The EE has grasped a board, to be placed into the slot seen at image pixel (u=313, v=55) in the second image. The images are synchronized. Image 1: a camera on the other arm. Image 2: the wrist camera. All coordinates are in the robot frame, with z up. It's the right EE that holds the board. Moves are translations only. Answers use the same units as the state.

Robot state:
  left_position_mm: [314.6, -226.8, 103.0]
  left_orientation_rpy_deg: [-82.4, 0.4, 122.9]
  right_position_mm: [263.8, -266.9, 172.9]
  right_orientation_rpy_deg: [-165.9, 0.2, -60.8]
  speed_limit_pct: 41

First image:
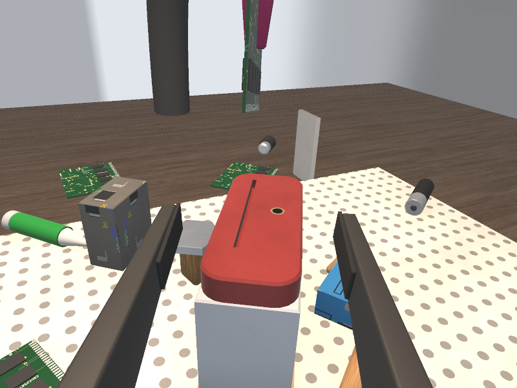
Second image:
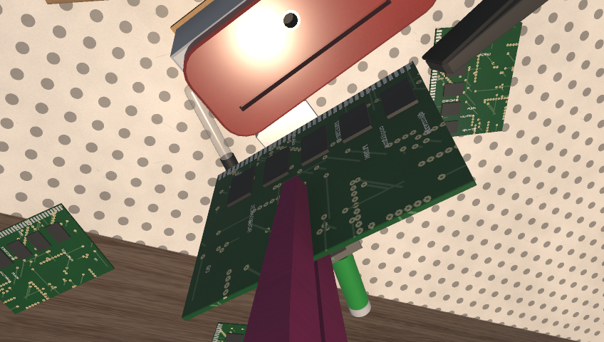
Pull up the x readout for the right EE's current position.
263.8 mm

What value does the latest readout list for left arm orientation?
[-82.4, 0.4, 122.9]

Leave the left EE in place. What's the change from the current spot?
[0.0, 0.0, 0.0]
